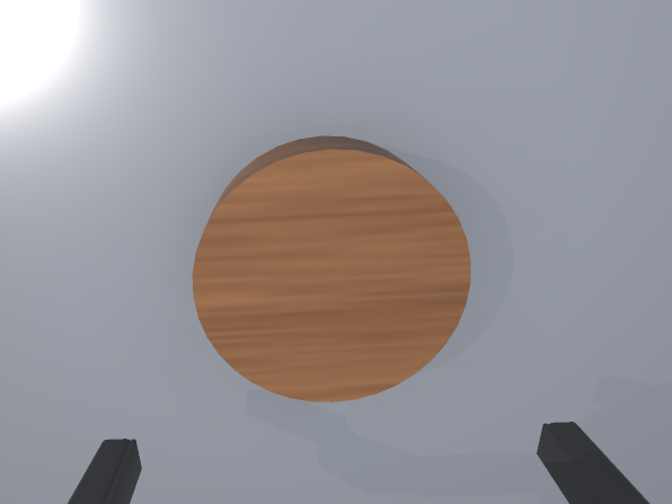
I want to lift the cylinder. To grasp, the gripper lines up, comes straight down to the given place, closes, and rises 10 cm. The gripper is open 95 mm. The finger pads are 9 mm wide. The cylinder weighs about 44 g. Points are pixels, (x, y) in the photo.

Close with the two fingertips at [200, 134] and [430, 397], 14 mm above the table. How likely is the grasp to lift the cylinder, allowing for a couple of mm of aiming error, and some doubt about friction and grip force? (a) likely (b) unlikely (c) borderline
a
